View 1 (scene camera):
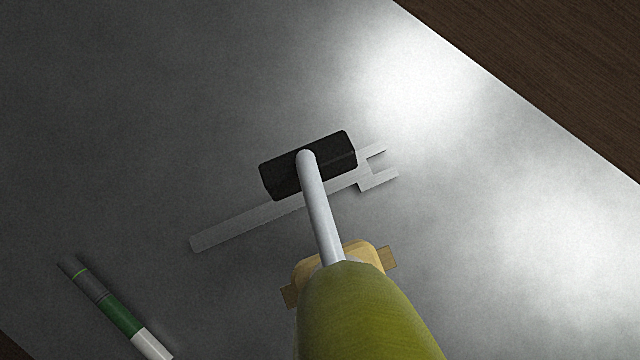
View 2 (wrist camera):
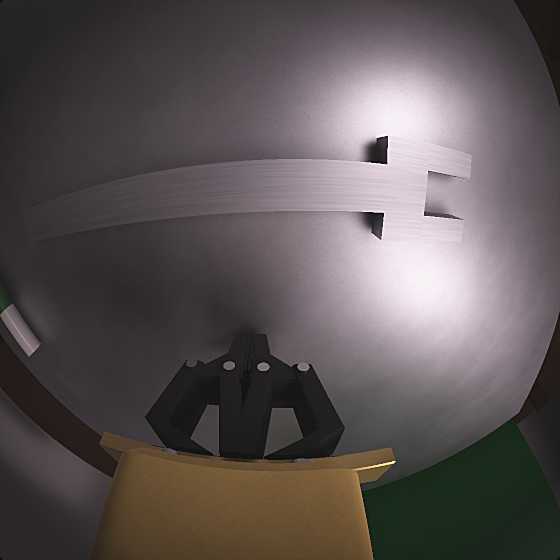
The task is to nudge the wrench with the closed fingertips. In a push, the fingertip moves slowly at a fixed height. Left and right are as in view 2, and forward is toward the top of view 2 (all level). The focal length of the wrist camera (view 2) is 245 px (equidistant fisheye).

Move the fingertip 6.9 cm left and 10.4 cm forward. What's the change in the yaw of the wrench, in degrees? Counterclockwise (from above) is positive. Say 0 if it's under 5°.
-24
